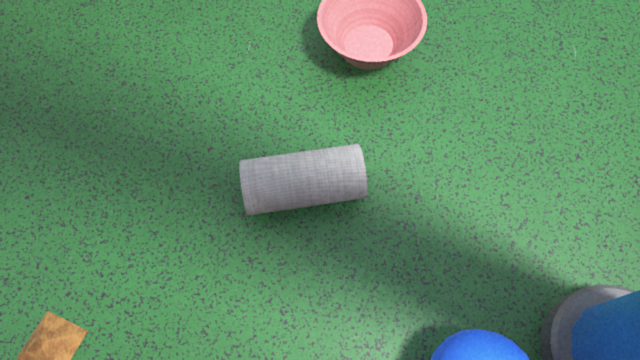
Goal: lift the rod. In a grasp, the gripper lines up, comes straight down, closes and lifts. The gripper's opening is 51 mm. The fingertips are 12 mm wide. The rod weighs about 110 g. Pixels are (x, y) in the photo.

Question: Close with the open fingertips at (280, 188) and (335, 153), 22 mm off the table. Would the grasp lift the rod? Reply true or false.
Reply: false
